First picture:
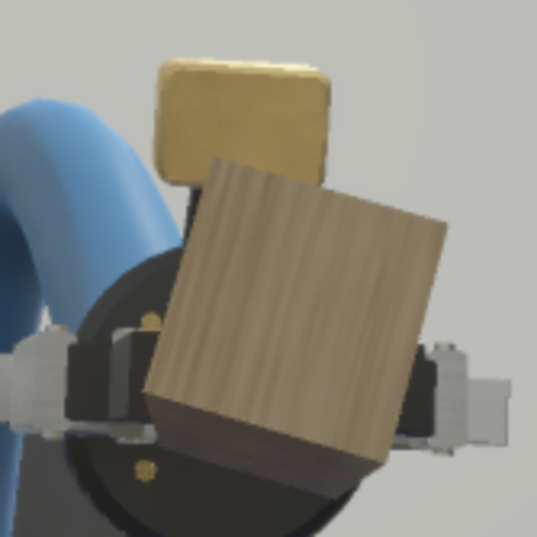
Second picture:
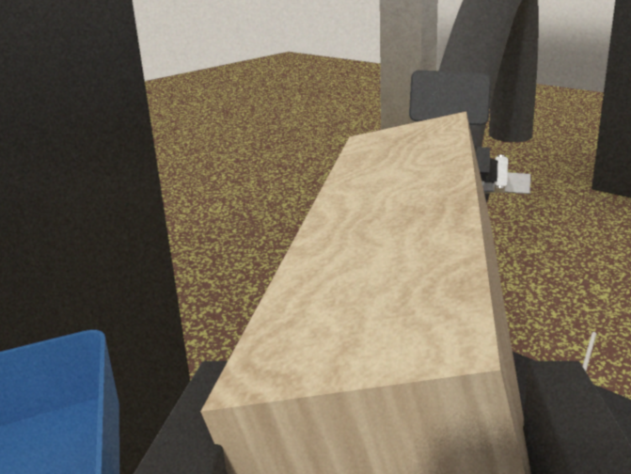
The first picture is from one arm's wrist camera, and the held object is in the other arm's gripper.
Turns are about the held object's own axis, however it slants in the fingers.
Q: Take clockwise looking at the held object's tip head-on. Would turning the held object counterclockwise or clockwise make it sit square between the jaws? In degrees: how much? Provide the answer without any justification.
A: Counterclockwise, 14 degrees

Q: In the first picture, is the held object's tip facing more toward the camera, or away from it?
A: Toward
